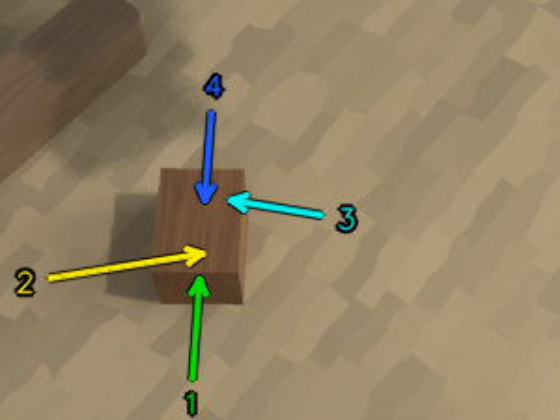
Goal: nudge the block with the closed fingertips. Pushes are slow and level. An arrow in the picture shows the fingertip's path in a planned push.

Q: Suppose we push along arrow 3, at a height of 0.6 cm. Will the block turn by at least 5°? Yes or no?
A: Yes

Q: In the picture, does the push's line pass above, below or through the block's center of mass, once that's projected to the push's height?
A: Above it

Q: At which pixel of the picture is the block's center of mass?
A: (202, 236)

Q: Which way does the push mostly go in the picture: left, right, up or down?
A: left
